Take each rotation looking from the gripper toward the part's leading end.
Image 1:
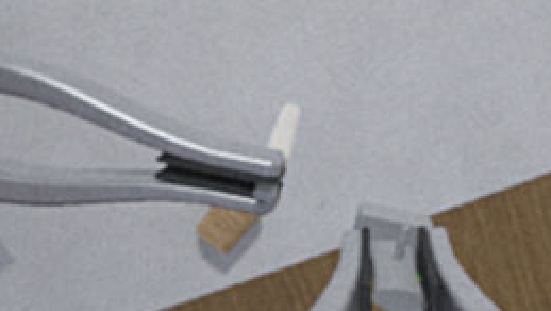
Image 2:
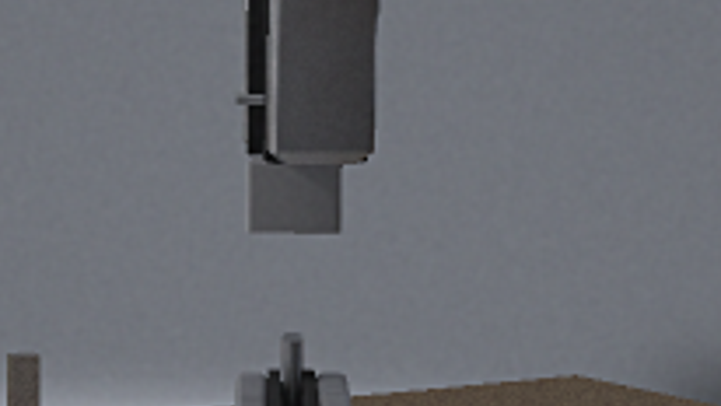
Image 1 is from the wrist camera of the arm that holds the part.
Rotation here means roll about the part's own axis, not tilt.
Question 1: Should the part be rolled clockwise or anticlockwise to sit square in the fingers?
anticlockwise
